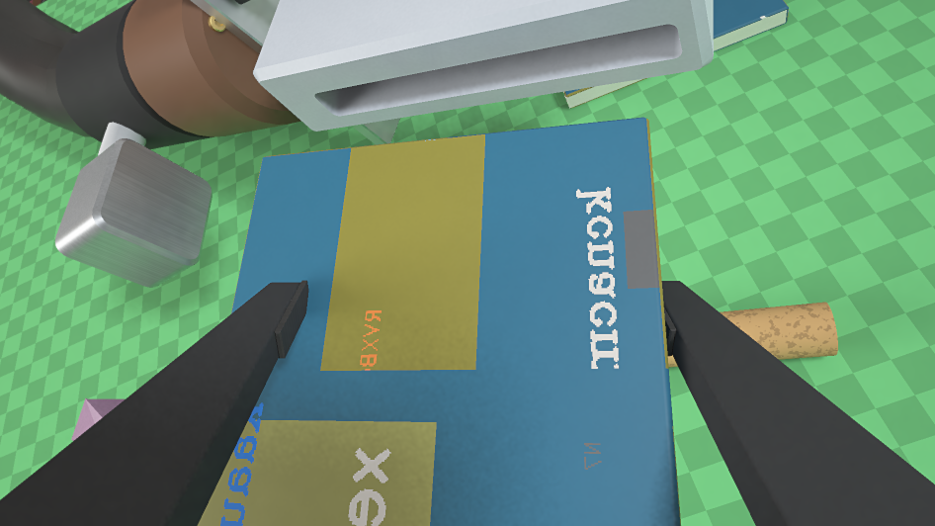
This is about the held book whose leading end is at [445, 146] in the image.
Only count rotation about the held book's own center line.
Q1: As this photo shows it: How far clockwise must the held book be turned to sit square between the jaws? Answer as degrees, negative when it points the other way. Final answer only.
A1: +15

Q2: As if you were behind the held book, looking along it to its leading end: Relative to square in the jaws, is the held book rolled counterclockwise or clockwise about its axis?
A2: counterclockwise

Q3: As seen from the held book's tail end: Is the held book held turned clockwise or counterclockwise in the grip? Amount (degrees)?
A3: 15° counterclockwise
